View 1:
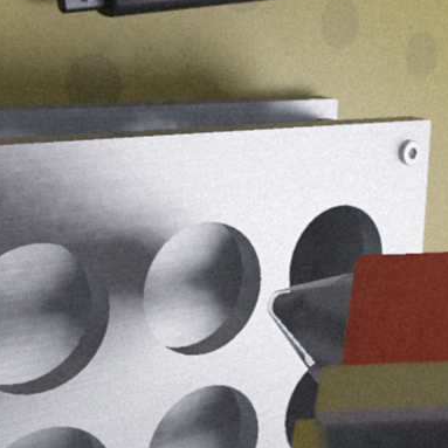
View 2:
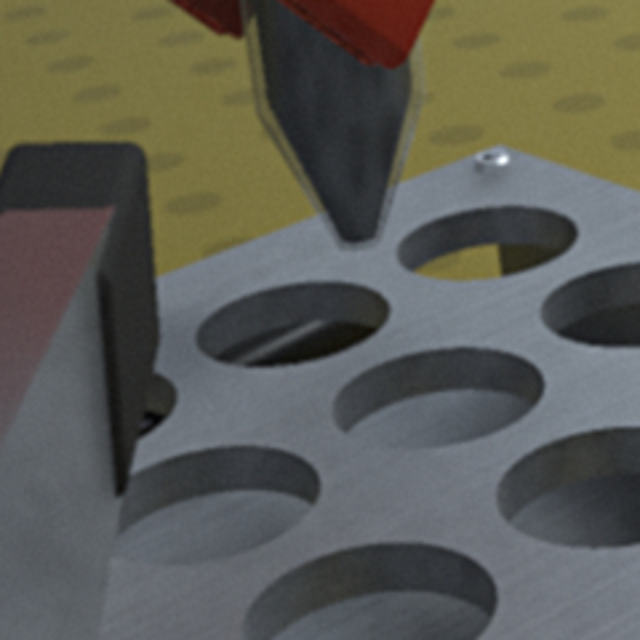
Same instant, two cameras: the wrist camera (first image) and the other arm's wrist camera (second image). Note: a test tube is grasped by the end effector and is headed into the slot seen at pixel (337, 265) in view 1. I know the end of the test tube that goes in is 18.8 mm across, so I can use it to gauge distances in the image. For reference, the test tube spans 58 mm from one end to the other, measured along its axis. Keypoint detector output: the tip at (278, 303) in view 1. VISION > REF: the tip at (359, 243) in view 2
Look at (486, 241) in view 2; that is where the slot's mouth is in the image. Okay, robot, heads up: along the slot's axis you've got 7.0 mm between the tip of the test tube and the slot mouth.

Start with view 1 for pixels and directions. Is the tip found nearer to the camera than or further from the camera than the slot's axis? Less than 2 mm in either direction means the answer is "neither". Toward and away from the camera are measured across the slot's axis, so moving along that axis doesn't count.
Nearer
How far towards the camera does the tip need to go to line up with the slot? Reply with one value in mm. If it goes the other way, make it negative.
-16.1
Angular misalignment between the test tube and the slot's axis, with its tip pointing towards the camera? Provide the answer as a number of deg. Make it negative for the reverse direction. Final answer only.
1.4
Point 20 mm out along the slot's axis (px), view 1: (418, 293)
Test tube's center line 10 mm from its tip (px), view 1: (320, 319)
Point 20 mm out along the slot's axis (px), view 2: (465, 82)
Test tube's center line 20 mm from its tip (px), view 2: (337, 73)
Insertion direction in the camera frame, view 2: [0.12, 0.94, 0.32]
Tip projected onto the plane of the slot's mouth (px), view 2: (367, 300)
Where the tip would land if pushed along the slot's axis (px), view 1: (250, 292)
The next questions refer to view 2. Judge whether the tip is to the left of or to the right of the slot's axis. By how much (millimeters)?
Left, 14.5 mm
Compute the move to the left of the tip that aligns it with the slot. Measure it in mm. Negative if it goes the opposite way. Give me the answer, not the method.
-14.5
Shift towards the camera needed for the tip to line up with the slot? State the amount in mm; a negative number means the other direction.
-11.7
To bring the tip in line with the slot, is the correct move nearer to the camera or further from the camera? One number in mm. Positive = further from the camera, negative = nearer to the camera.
11.7
